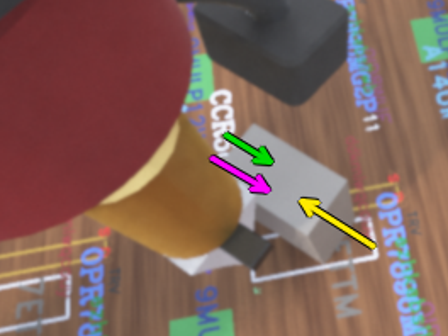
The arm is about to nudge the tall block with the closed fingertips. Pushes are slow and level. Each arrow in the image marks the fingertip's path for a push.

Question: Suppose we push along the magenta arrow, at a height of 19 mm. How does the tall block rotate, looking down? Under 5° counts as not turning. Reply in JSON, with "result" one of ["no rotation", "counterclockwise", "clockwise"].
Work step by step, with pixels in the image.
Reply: The push goes from [212, 158] to [266, 189].
In the image, it goes mostly right.
The center of mass is at [291, 199]. Projected to the push's height, it's at [295, 207].
The push's line passes through the center of mass.
Pushing right, through the center of mass, slides it with almost no turn.
Answer: {"result": "no rotation"}
